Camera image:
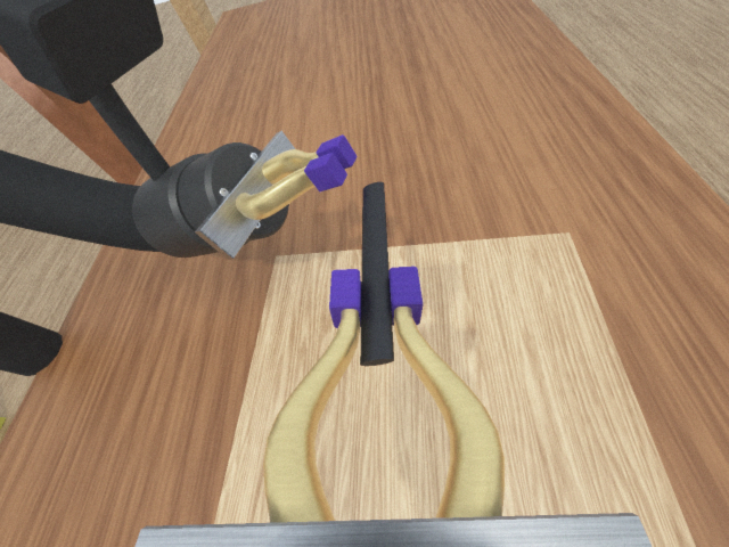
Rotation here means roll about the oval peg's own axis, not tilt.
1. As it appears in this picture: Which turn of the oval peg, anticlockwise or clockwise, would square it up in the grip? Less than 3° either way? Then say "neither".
Clockwise

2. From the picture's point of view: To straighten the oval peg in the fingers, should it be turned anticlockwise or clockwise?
Clockwise

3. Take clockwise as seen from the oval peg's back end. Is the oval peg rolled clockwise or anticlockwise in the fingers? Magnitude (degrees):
Anticlockwise, 19°

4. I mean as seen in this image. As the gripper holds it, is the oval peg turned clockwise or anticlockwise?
Anticlockwise
